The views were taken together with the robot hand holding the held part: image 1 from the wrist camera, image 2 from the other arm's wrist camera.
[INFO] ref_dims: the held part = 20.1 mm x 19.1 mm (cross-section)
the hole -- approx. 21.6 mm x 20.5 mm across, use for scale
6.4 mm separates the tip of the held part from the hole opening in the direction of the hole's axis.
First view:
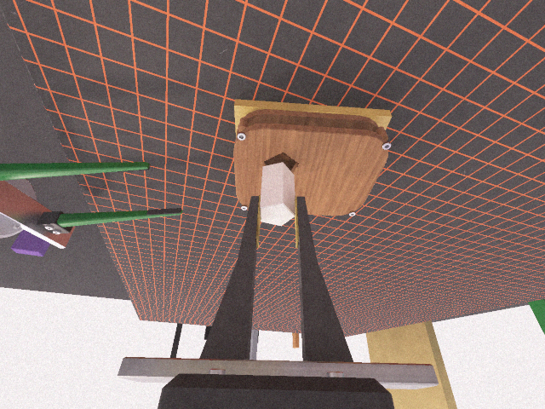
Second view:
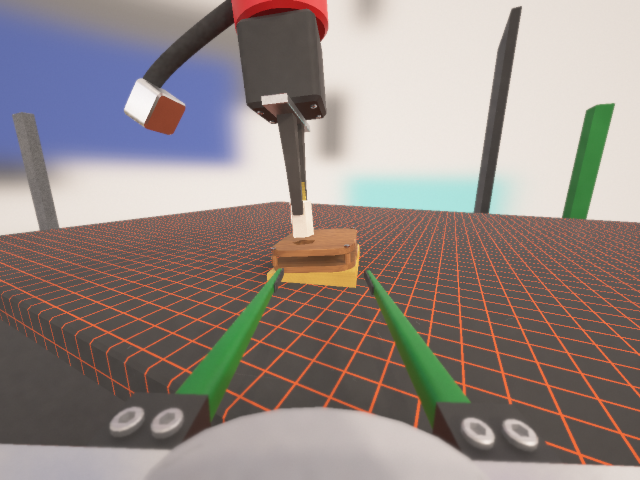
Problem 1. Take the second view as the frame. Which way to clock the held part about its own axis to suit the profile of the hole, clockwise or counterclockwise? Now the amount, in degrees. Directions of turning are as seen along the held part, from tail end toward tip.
15.2° counterclockwise

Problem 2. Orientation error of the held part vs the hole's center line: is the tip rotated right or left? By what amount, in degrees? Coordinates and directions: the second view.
0.0°

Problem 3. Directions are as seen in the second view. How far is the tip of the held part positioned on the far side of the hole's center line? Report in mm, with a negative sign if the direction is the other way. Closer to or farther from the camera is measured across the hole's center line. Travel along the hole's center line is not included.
-2.7

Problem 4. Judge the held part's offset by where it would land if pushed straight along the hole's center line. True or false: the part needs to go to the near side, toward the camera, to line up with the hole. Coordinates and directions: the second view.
False
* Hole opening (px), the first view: (281, 166)
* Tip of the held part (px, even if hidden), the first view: (276, 173)
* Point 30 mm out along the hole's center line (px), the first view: (281, 203)
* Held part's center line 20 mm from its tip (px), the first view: (276, 198)
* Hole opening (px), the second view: (304, 242)
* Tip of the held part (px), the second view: (302, 236)
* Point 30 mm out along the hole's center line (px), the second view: (300, 210)
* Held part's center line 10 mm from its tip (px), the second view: (301, 225)
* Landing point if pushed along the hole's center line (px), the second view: (303, 242)
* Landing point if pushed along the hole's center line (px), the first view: (276, 166)
